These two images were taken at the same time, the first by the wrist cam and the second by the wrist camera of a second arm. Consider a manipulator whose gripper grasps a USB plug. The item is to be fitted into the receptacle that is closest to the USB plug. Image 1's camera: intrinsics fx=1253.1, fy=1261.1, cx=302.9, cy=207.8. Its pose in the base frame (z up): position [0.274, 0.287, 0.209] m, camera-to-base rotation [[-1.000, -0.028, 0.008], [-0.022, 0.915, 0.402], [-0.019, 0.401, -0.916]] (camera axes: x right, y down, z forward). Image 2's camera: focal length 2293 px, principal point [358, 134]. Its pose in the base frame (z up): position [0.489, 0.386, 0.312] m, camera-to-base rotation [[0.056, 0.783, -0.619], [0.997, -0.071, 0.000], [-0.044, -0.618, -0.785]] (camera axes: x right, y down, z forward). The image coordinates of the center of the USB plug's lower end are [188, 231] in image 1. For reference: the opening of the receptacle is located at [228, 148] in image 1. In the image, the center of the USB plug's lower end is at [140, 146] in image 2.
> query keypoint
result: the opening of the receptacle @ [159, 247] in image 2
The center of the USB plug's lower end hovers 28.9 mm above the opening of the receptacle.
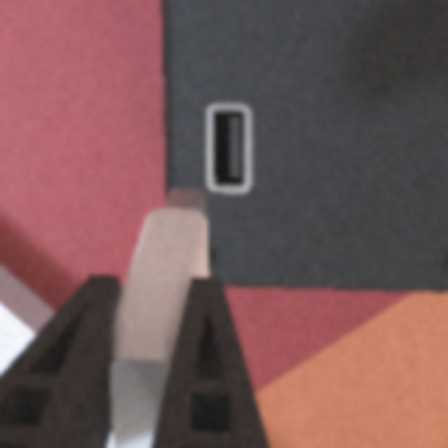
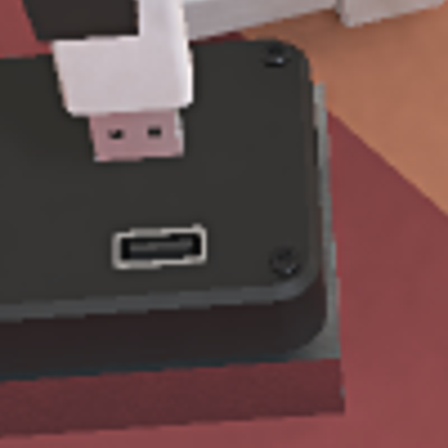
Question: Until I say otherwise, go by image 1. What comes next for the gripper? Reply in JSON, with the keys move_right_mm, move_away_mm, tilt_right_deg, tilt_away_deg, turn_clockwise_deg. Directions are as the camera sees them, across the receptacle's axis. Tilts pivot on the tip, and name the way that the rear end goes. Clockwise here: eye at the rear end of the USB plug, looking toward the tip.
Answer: {"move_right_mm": 3.0, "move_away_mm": -1.1, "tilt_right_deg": 0, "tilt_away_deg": 0, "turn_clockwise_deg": 0}
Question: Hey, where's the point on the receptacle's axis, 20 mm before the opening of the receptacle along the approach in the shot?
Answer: [218, 201]
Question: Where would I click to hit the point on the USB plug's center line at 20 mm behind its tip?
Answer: [170, 303]
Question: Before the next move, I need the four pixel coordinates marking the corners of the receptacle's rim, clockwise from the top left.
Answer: [212, 109], [244, 110], [244, 186], [213, 186]
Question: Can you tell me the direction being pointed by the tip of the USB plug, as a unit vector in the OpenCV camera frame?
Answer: [0.02, -0.40, 0.92]
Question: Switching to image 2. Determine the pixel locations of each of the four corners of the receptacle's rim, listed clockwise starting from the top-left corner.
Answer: [119, 237], [200, 231], [200, 257], [119, 263]
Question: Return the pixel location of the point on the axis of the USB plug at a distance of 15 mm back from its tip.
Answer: [126, 78]
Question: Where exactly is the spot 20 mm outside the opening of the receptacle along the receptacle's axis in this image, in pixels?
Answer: [144, 166]
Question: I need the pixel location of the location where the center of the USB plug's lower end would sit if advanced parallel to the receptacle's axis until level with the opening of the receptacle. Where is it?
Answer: [163, 264]
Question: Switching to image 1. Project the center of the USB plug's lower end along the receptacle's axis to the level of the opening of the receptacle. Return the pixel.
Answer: [207, 151]
